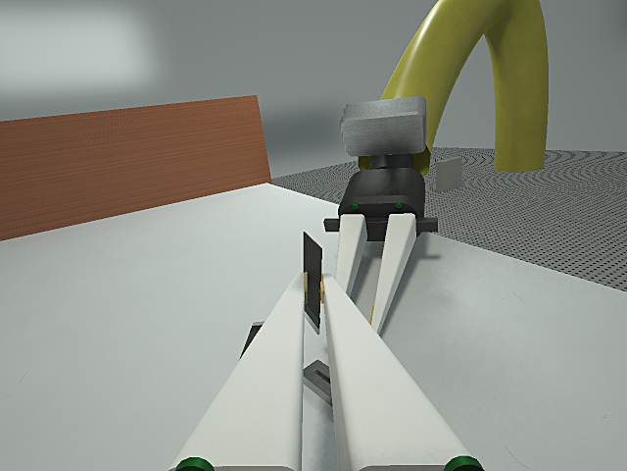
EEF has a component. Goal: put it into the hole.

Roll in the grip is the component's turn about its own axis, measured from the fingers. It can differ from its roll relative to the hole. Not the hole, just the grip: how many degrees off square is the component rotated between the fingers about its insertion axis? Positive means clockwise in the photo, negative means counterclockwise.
-28°
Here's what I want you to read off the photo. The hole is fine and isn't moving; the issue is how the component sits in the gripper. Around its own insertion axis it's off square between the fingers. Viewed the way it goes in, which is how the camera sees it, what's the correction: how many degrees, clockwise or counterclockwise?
28 degrees clockwise
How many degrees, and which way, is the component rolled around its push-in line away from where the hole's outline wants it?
12° clockwise.
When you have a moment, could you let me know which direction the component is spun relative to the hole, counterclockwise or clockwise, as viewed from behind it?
Clockwise
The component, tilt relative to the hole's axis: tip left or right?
left
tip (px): (310, 323)
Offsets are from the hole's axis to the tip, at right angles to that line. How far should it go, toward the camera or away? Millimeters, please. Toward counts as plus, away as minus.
+3.3 mm
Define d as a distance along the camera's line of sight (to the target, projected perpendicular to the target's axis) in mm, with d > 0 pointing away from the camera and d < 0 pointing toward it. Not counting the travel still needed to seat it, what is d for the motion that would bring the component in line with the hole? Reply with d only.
-3.3
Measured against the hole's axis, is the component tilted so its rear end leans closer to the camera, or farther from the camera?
closer
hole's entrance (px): (325, 377)
